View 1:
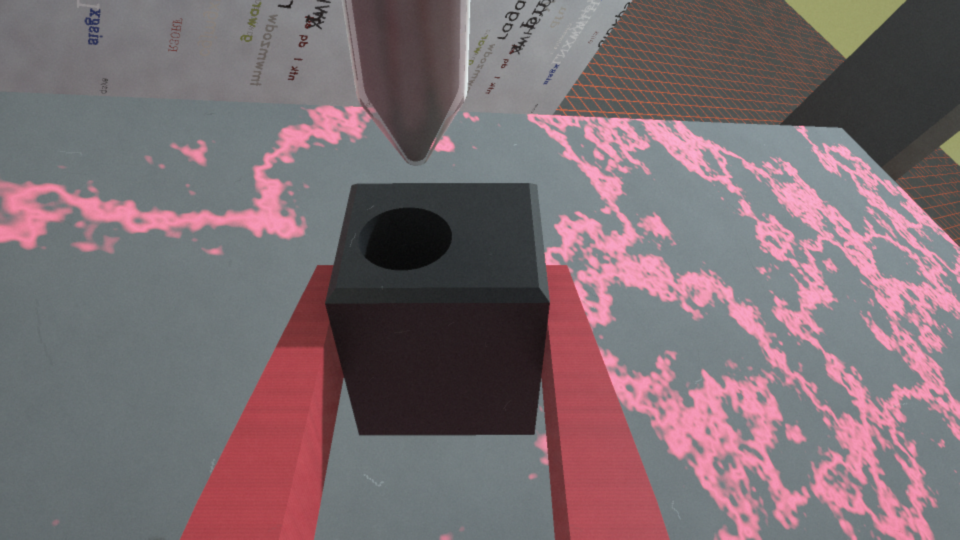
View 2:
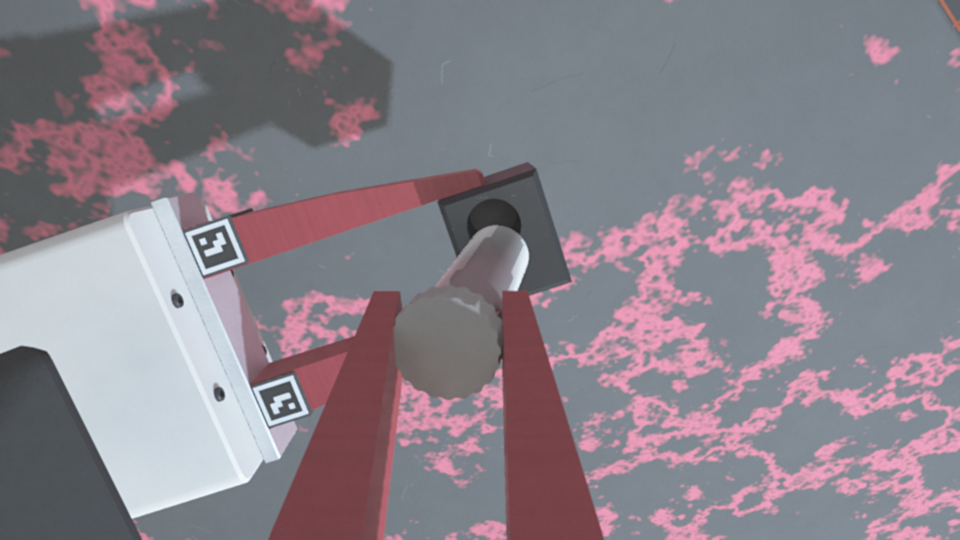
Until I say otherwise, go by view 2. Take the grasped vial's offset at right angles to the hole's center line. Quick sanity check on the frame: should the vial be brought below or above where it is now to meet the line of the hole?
Above
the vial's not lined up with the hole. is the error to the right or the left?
to the right
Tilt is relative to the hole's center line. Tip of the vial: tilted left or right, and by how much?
Right by 10°
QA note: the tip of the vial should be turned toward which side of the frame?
Left
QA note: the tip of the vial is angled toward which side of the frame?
Right
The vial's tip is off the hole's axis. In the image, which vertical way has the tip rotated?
Up
